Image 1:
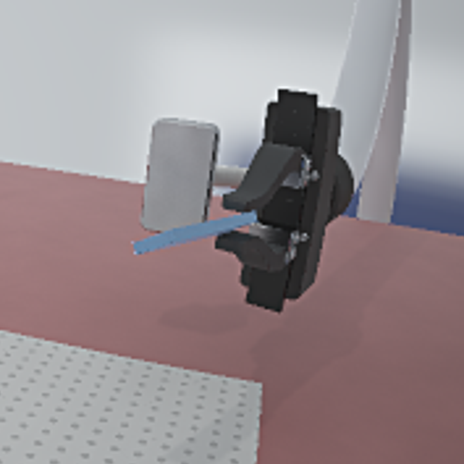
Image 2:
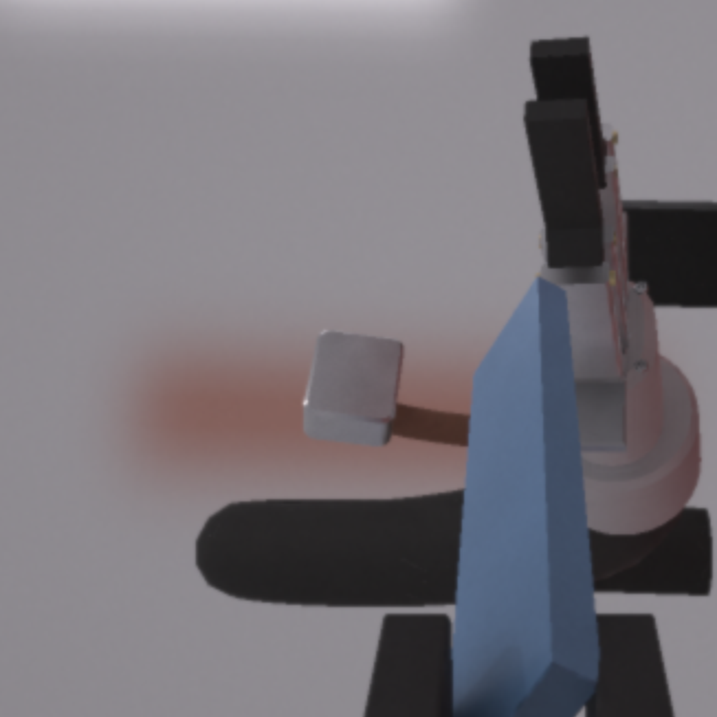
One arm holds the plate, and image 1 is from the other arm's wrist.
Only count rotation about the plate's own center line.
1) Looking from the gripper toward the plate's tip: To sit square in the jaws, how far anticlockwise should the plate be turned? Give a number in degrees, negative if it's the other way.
+30
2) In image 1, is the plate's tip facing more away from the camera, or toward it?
toward
